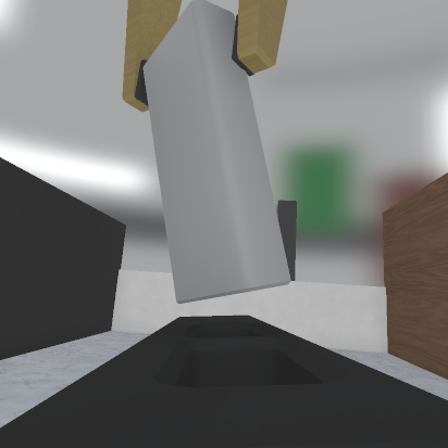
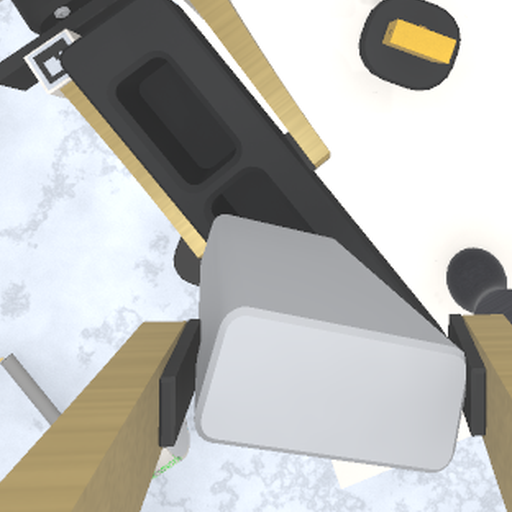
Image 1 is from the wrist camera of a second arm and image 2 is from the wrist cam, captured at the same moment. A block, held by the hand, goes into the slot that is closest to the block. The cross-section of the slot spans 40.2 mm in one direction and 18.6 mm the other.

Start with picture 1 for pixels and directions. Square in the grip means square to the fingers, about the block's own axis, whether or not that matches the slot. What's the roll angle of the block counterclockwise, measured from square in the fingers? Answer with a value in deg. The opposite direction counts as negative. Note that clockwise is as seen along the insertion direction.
-15

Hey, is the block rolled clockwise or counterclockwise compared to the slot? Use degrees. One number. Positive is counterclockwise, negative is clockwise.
35

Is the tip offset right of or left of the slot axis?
Right

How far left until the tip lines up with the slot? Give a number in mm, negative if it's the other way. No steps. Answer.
1.0

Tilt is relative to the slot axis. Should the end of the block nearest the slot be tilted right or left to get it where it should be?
left

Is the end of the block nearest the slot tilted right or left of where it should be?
right
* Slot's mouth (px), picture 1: [226, 329]
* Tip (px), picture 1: [229, 295]
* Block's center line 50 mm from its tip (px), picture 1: [202, 140]
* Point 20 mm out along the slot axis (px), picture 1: [225, 258]
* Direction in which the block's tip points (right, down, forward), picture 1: [0.17, 0.96, -0.22]
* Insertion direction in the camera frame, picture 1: [0.02, 0.97, -0.23]
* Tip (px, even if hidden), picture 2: [272, 255]
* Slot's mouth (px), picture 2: [270, 237]
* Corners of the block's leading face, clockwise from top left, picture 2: [218, 215], [337, 242], [324, 295], [201, 269]
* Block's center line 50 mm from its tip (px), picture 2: [299, 309]
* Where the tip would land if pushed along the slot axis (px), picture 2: [272, 245]
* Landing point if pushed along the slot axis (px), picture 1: [230, 328]

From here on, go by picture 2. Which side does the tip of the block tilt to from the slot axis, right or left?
Left
